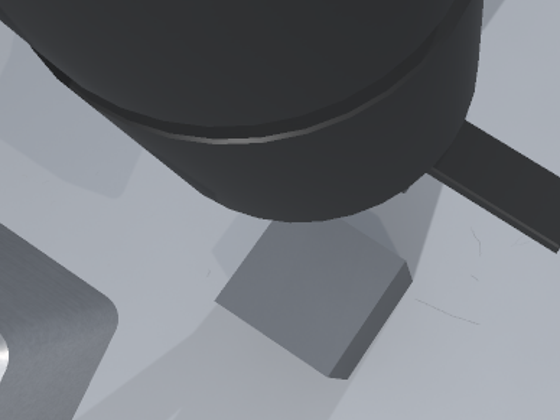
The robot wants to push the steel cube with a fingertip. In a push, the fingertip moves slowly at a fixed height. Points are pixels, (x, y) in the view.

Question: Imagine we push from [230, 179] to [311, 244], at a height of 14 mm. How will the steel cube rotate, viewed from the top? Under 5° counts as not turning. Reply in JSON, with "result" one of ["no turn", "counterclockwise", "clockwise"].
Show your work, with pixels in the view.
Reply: In the view, it goes mostly right.
The center of mass is at [322, 290].
The push's line passes above the center of mass.
Pushing right, above the center of mass, turns it clockwise.
Answer: {"result": "clockwise"}
